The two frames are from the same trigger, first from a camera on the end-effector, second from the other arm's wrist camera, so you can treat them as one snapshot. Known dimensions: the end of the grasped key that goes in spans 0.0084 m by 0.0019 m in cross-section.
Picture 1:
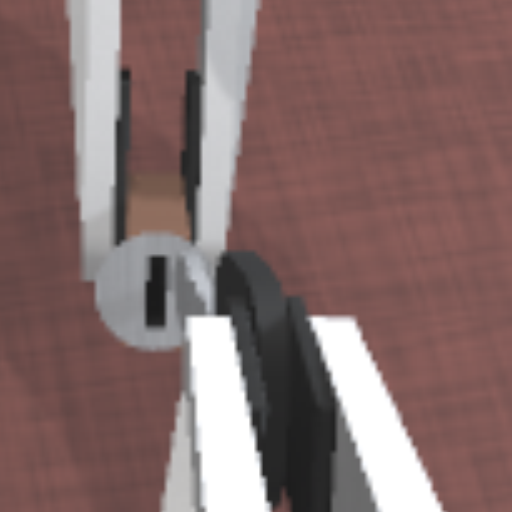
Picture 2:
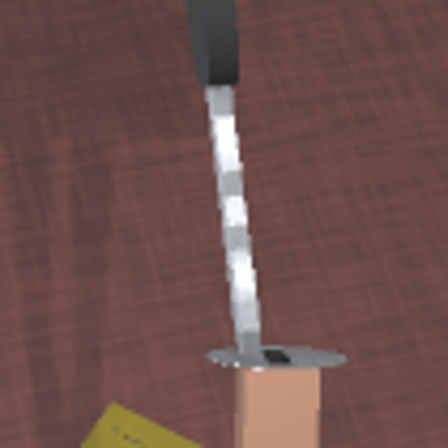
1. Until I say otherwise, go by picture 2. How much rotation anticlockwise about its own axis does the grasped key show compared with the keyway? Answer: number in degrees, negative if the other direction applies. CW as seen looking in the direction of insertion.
2
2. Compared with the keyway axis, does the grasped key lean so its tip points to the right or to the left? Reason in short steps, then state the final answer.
Tip at (249, 353)
30 mm back along its center line: (214, 53)
If it were straight, that would be at (254, 51)
The difference has a component of 39.3 px to the left
At about 10.3 px/mm, that's 39.3 / 10.3 = 3.8 mm
Its back end leans asin(3.8 / 30) = 7° that way, so its tip points to the right
Answer: Right
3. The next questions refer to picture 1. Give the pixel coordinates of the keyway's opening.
(156, 291)
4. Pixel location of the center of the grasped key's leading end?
(181, 278)
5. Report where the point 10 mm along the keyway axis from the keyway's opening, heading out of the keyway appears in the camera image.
(158, 318)
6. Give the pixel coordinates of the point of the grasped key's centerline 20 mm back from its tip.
(213, 326)
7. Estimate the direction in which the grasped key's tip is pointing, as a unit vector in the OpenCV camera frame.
[-0.13, -0.25, 0.96]
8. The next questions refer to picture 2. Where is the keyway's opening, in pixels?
(276, 357)
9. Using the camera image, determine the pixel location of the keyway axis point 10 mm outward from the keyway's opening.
(278, 259)
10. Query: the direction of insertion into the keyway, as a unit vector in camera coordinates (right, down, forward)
[-0.01, 0.97, 0.24]
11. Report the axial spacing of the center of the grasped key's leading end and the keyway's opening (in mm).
0.7
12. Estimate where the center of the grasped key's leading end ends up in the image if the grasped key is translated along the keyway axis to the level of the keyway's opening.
(249, 360)
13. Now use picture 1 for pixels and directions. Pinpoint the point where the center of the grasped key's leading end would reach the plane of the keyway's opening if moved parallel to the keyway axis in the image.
(181, 277)
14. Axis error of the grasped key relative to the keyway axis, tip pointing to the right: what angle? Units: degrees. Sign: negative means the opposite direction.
-8
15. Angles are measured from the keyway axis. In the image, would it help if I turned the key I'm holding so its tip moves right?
Yes
